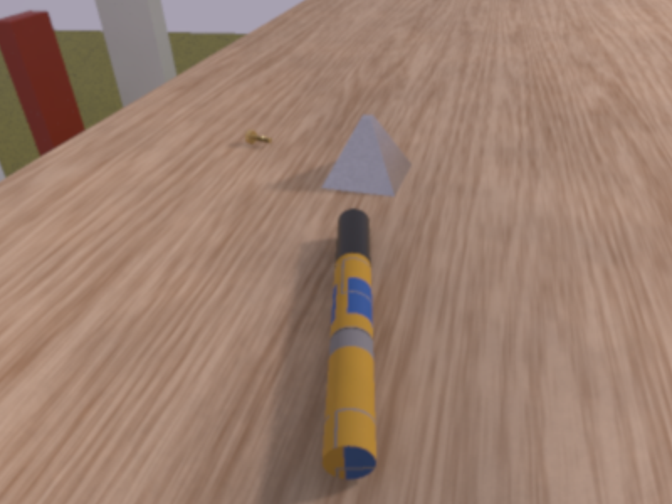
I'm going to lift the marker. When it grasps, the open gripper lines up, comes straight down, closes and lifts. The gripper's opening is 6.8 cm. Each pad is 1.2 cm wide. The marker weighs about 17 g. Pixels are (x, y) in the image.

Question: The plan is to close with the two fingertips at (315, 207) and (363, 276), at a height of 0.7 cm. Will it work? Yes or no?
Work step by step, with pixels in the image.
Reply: Way in: a finger hits the marker at (352, 262).
Answer: No
